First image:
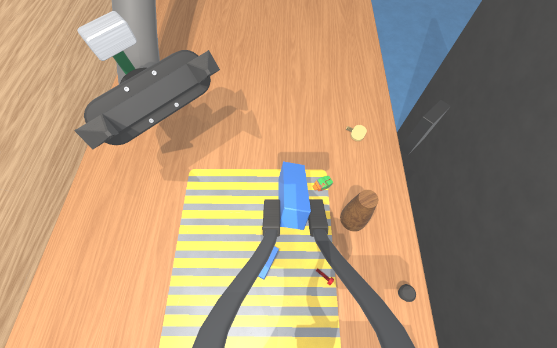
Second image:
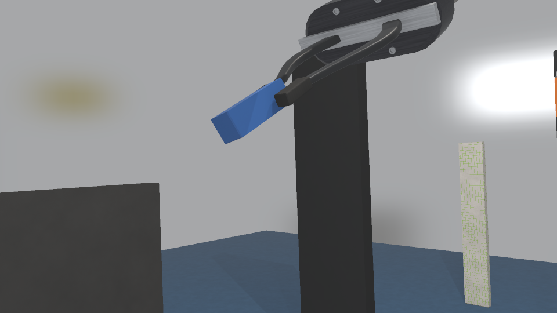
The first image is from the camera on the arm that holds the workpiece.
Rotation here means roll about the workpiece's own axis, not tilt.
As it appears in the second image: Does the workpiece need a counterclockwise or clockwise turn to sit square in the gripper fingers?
Clockwise
